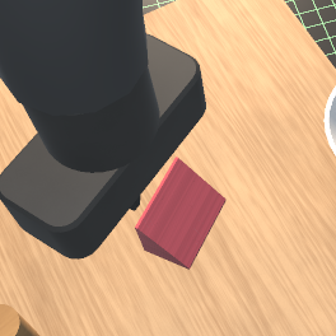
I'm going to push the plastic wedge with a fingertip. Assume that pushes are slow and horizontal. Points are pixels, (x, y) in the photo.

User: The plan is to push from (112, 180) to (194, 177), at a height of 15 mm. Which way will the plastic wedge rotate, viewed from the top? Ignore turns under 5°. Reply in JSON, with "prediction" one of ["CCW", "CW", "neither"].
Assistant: {"prediction": "CW"}
